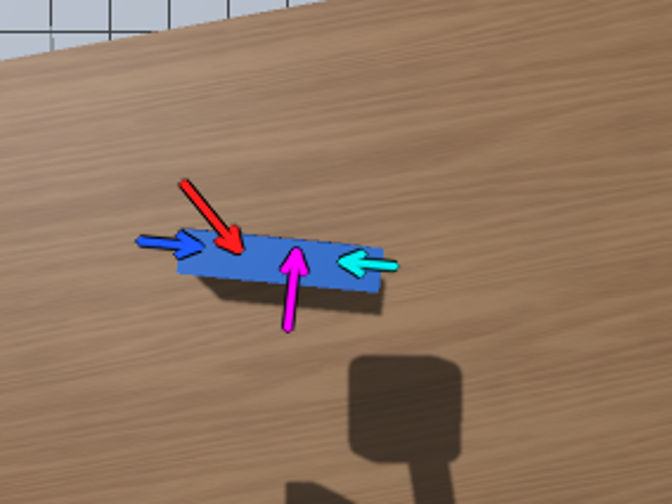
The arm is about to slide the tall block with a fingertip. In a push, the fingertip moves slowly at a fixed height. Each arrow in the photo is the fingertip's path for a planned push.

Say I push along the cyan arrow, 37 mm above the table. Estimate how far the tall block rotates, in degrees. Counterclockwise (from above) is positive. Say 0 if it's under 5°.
0
